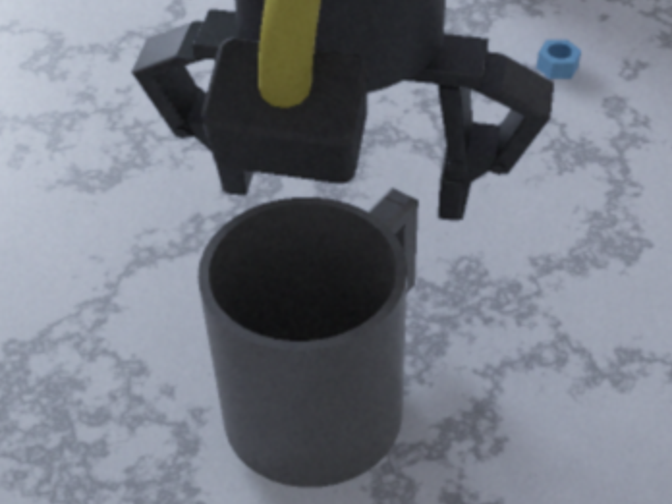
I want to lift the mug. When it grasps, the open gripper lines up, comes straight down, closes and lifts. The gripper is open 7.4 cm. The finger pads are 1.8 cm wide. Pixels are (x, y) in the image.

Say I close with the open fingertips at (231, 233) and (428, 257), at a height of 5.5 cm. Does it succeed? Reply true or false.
true
